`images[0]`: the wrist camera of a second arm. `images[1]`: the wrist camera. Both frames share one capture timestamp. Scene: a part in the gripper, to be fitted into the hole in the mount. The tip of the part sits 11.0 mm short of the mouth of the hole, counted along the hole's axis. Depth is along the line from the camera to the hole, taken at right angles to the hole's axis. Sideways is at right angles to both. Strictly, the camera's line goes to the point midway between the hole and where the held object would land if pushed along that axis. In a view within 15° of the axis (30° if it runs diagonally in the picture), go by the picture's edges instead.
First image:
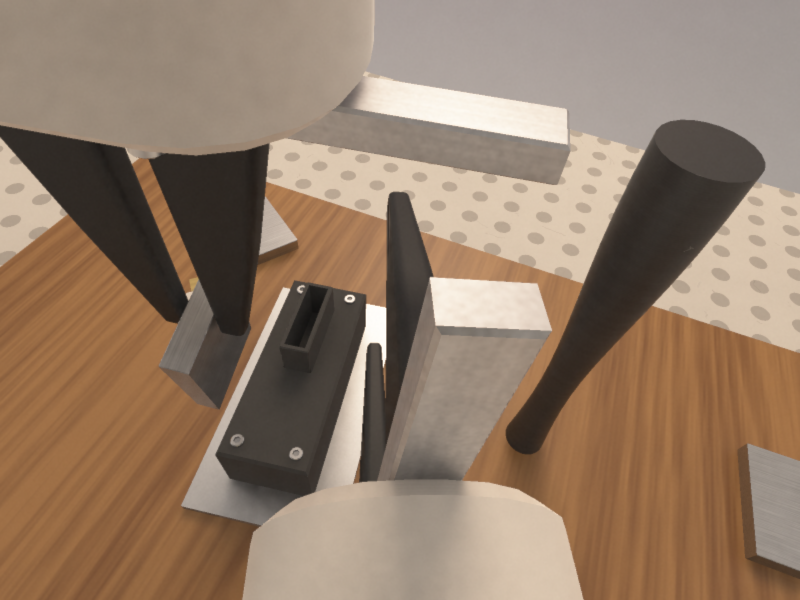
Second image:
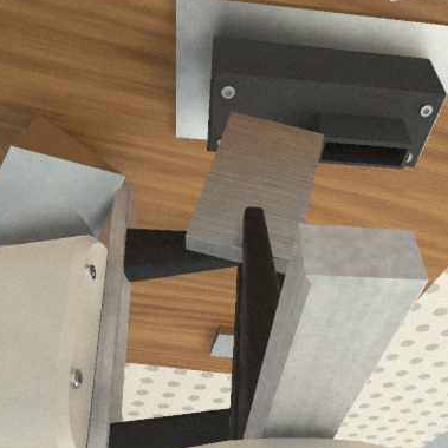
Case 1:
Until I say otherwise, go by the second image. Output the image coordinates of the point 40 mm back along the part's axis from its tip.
(241, 248)

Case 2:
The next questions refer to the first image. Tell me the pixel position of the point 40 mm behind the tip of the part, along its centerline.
(199, 318)

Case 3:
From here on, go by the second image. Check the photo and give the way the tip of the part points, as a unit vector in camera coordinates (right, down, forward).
[0.21, -0.82, 0.53]

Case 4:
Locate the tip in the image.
(276, 130)

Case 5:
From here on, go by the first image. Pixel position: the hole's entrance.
(307, 315)

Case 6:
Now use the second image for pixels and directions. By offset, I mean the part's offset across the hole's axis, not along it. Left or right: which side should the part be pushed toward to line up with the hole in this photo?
right

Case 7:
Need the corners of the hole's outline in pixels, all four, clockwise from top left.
(325, 141), (408, 148), (400, 166), (320, 160)

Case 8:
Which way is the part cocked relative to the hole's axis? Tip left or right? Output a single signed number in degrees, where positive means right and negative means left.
+16.4

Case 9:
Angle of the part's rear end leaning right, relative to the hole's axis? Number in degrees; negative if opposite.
-16.4

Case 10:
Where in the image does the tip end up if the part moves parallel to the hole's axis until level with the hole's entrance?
(274, 107)

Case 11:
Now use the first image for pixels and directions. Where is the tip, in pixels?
(225, 364)

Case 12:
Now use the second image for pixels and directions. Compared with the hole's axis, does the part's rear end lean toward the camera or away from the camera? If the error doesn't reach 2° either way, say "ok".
away

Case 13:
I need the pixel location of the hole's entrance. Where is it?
(364, 154)

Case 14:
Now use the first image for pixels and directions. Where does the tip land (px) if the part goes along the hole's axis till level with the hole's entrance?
(233, 382)

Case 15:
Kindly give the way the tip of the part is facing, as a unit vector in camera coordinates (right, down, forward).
[-0.18, 0.38, 0.91]

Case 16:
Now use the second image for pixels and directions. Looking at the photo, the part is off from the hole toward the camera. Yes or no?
Yes

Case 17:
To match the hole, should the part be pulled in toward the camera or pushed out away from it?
Pushed out

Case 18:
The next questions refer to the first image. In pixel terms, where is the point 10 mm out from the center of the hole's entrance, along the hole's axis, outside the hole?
(304, 297)
